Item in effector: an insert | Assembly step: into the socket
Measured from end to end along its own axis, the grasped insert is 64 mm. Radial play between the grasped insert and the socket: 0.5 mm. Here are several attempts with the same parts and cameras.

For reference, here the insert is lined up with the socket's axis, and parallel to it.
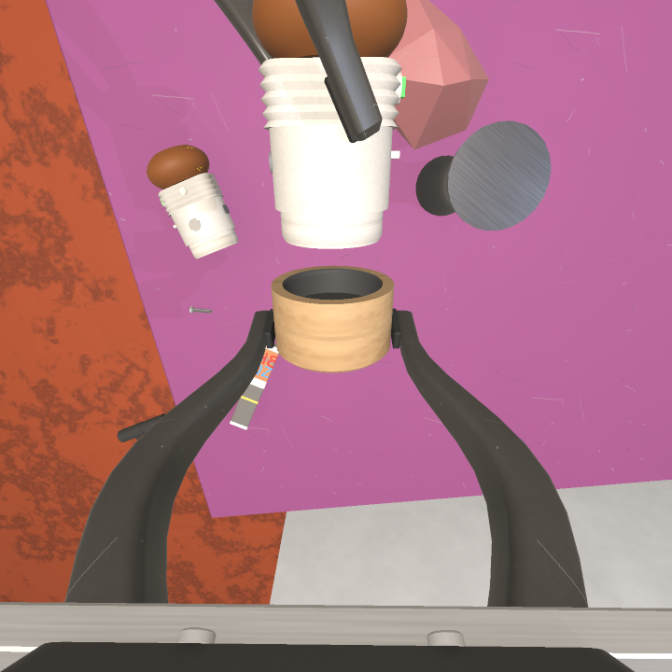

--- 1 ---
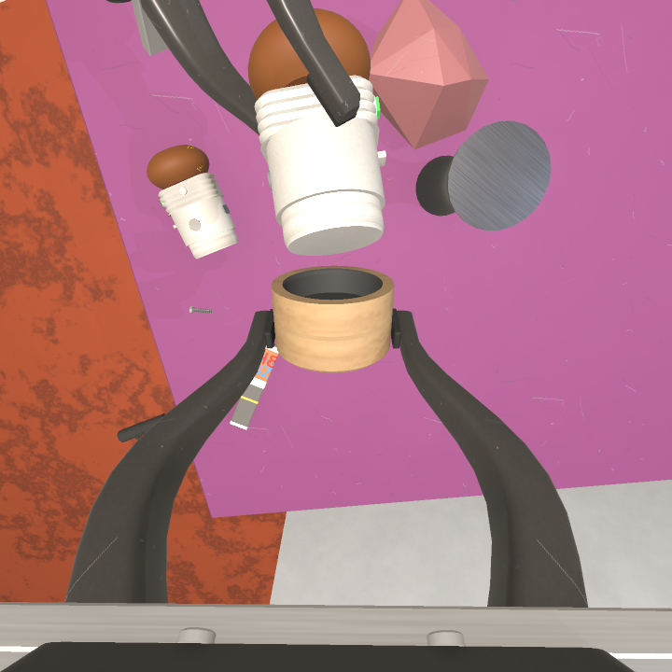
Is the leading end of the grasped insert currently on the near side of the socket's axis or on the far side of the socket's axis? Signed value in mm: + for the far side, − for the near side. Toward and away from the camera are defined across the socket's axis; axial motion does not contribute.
-1.9
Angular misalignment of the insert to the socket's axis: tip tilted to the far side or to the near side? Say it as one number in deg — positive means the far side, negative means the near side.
-27.3
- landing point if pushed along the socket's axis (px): (335, 283)

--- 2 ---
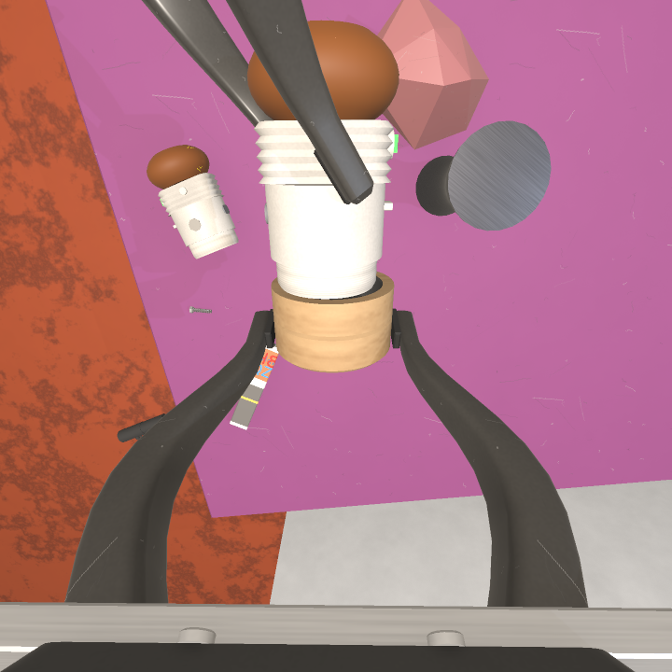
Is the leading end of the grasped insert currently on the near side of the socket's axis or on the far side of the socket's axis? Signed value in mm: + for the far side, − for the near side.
-4.3
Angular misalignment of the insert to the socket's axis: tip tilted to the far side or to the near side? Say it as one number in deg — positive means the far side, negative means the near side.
0.0
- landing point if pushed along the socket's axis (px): (327, 286)

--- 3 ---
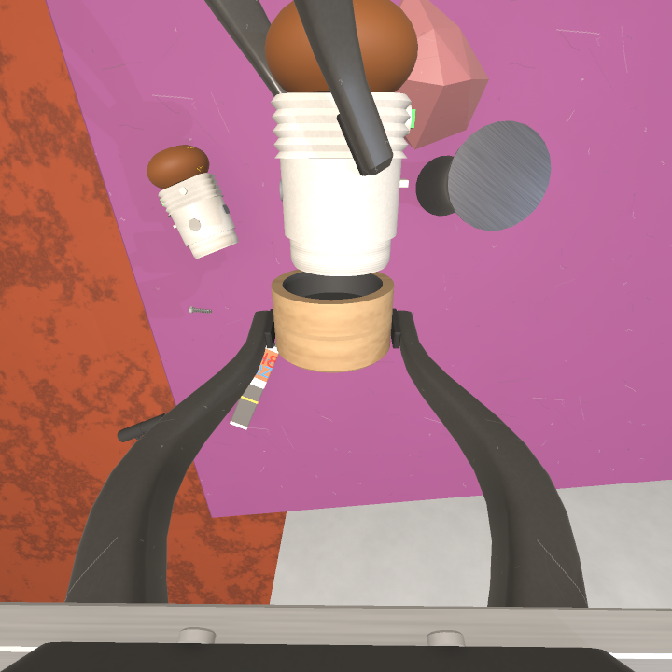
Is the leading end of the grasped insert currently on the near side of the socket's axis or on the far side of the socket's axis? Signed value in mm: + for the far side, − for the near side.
-1.9
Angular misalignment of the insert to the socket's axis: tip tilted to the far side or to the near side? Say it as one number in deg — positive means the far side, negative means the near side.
0.4
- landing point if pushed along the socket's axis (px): (340, 283)

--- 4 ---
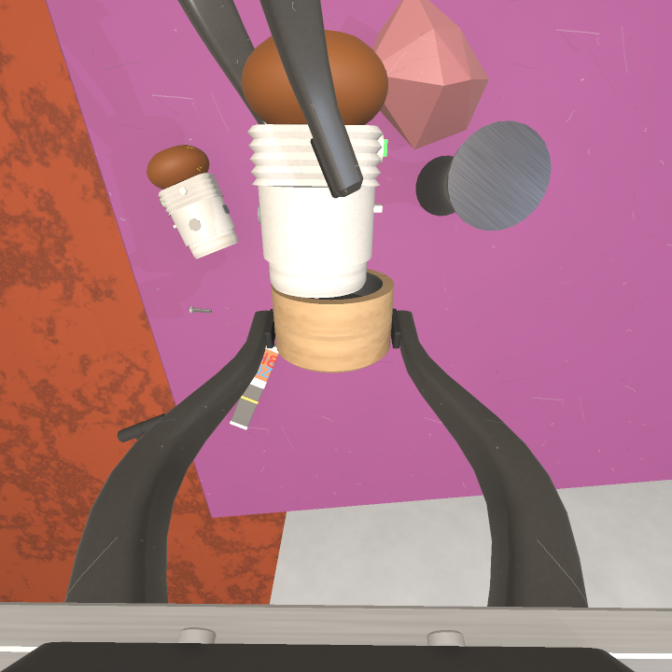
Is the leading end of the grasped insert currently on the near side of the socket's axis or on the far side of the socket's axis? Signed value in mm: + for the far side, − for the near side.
-1.5
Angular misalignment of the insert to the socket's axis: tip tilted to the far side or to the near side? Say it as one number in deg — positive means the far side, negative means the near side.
-0.5
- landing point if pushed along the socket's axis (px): (318, 283)
